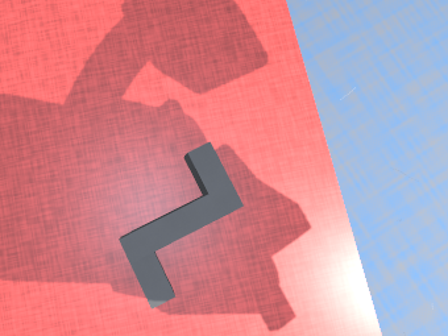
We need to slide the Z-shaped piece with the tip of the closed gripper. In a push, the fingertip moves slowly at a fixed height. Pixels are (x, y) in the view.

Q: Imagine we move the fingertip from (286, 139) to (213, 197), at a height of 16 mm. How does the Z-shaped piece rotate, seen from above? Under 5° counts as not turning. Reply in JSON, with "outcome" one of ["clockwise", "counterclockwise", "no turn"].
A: {"outcome": "no turn"}
